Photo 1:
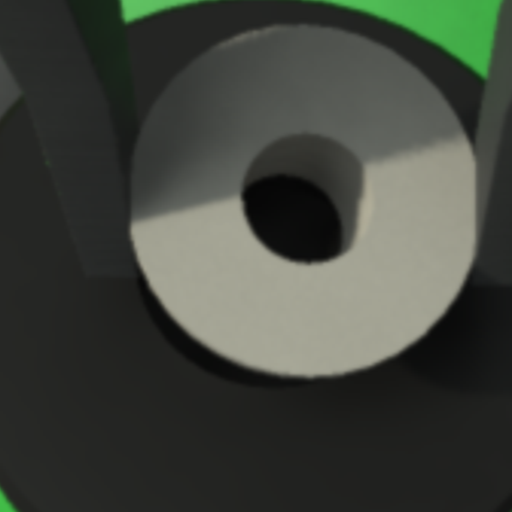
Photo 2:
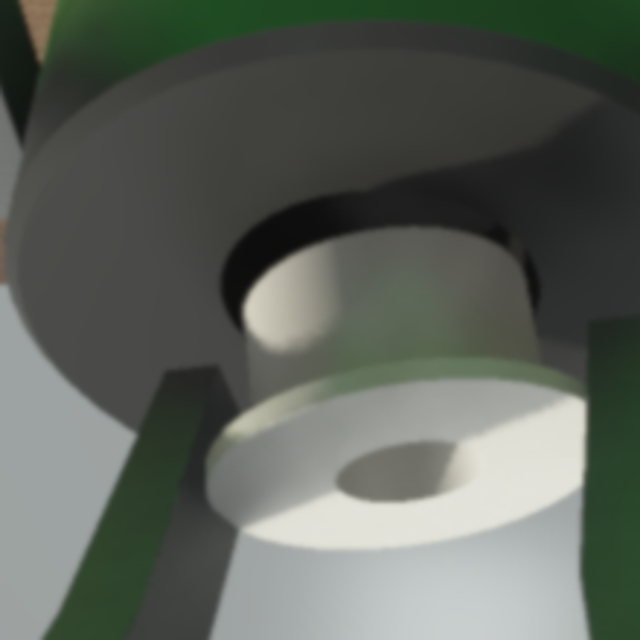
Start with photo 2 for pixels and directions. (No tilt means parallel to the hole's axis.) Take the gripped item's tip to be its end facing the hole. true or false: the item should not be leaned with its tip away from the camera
false

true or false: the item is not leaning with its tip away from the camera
true

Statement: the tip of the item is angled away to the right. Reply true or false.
false

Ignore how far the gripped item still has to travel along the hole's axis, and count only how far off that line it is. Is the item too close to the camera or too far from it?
Too close

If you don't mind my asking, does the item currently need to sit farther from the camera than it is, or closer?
farther

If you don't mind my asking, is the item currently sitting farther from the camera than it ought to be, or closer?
closer
